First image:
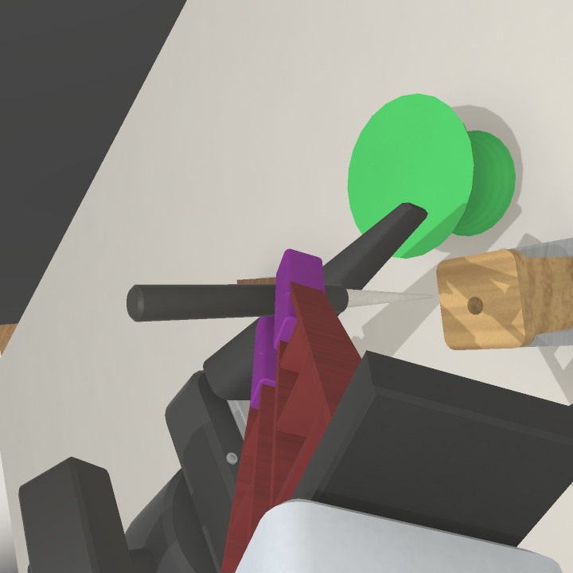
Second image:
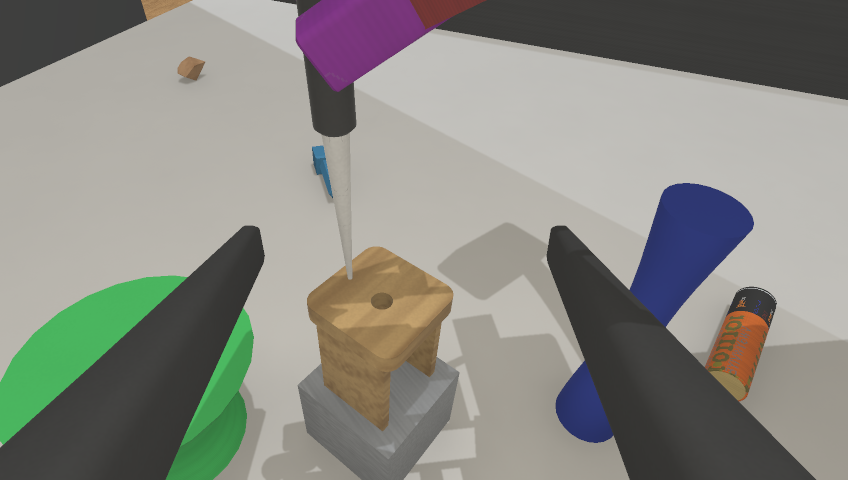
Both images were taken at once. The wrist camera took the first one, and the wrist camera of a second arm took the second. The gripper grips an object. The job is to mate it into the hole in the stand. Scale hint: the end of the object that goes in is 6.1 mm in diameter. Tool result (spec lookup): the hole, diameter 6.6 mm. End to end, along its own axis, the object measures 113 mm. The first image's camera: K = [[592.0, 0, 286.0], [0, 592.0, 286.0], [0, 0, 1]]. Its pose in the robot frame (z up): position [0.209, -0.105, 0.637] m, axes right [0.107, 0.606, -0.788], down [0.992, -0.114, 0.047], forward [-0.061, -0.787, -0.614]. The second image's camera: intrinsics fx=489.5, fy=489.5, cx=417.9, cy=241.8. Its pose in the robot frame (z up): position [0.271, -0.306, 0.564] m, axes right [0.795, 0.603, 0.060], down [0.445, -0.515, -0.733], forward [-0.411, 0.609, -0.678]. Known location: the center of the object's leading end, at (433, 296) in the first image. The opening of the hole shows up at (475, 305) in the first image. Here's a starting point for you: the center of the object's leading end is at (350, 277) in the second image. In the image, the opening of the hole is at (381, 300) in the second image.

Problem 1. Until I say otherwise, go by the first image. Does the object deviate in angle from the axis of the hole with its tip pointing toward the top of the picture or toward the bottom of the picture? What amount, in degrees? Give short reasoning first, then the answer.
Tip at (433, 296)
50 mm back along its center line: (328, 298)
If it were straight, that would be at (330, 305)
The difference has a component of 7.1 px toward the top of the picture
At about 3.26 px/mm, that's 7.1 / 3.26 = 2.2 mm
Its back end leans asin(2.2 / 50) = 3° that way, so its tip points toward the bottom of the picture
So: Down, 3°

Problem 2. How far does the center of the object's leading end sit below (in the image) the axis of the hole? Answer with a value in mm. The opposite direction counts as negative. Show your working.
Tip at (433, 296), hole at (475, 305)
Gap along the axis ≈ 12.8 mm
Pushed straight in, it lands at (455, 294)
Its miss has a component of 13.3 px toward the top of the picture
Scale that way ≈ 2.74 px/mm
Offset = 13.3 / 2.74 = 4.9 mm
So: -4.9

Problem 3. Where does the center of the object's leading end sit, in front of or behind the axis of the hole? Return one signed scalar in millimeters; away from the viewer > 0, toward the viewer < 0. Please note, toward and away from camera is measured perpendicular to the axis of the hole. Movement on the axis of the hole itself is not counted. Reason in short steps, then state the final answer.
The first image: tip at (433, 296), hole at (475, 305)
The second image: tip at (350, 277), hole at (381, 300)
Let g be the gap along the axis, d the offset away from the first image's camera, and s the offset downward in the first image
s ≈ -4.9 mm
In the first image it looks 13.6 mm out along the axis: 0.57 g + 0.82 d + 0.02 s = 13.6
In the second image it looks 6.2 mm out along the axis: 0.65 g - 0.58 d - 0.49 s = 6.2
Solving: g = 12.8 mm, d = 7.8 mm
So: 7.8
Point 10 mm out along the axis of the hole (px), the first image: (458, 307)
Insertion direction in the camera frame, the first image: [0.79, -0.05, 0.61]
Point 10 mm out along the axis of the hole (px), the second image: (382, 277)
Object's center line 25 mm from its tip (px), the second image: (342, 204)
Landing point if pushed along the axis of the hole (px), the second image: (351, 308)

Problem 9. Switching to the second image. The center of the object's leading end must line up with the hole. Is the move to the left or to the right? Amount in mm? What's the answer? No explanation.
Right, 8.8 mm

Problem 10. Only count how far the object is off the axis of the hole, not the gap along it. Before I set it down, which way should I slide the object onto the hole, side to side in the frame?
Right
